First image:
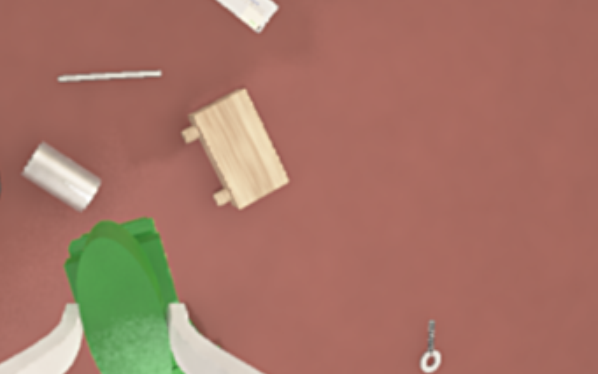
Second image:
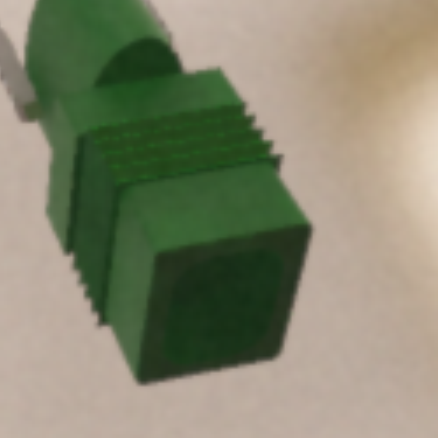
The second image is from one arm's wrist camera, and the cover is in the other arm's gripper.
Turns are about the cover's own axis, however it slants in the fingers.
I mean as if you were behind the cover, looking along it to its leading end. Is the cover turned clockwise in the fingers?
no
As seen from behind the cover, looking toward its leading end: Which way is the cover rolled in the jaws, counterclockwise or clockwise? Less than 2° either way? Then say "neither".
counterclockwise
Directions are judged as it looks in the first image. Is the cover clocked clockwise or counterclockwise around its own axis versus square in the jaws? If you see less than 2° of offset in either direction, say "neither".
counterclockwise
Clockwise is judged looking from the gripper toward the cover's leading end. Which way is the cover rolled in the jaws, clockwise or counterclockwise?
counterclockwise
